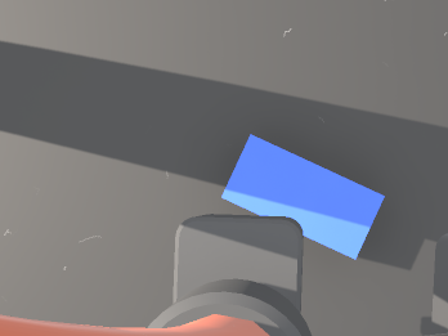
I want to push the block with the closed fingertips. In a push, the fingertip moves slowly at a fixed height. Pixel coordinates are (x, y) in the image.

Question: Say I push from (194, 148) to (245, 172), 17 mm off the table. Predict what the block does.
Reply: It slides along with almost no turn.
